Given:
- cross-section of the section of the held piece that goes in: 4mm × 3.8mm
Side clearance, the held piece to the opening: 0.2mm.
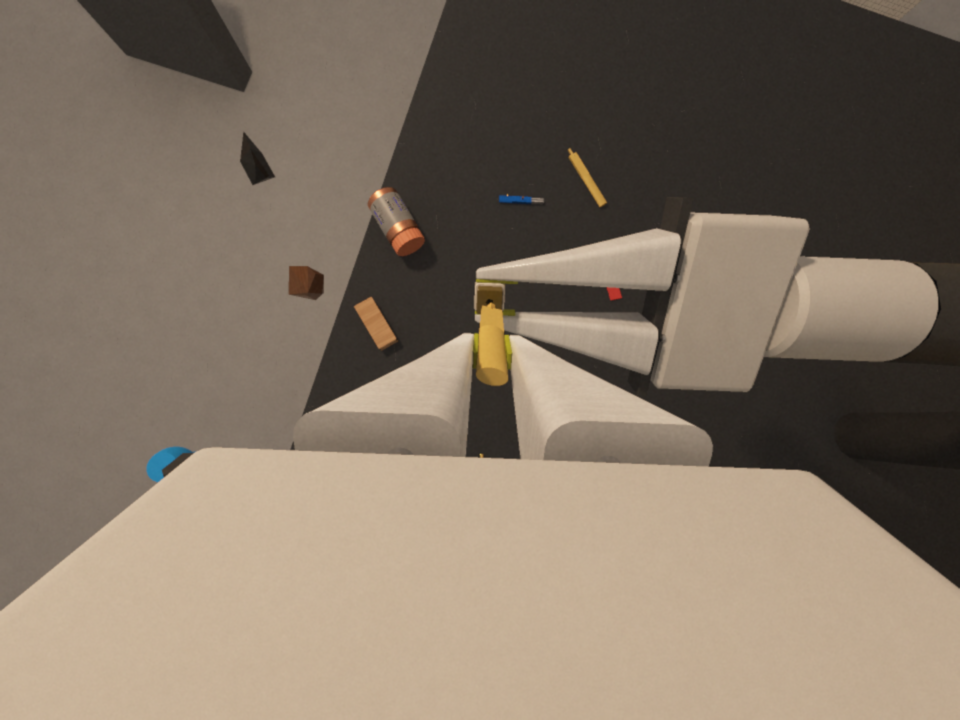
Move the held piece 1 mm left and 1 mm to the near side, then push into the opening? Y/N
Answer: No. Roll the held piece 11° counterclockwise, as seen from its back end. Then make that move, and push it straight in.

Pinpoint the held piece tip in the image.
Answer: (491, 306)

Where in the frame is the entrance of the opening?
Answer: (489, 302)

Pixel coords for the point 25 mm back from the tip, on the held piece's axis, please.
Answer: (491, 320)

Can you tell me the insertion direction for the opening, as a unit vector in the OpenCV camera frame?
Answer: [0.02, -0.41, 0.91]

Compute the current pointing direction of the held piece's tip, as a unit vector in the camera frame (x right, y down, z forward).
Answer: [0.02, -0.41, 0.91]

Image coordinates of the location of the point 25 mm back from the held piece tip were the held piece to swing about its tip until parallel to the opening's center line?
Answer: (491, 320)

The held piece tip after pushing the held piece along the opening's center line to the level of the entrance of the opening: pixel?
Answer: (491, 304)
